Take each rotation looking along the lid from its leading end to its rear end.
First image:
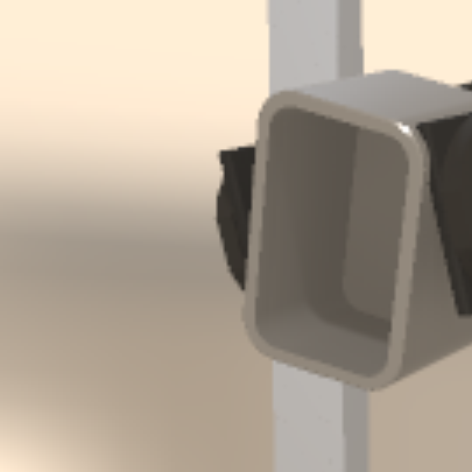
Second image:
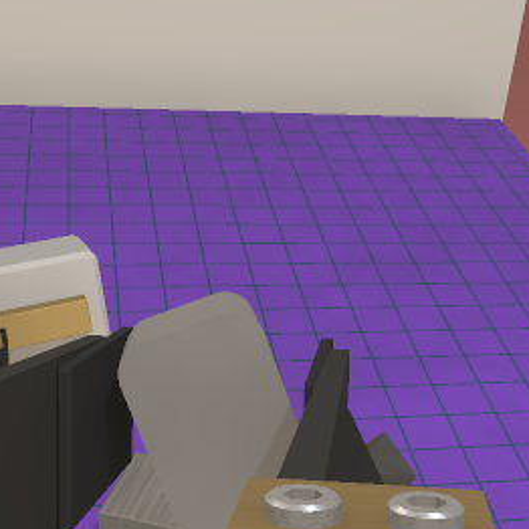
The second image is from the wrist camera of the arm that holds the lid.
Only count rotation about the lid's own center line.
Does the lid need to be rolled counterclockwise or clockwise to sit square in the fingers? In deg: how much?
Counterclockwise, 22°

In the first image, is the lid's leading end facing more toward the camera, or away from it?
Toward
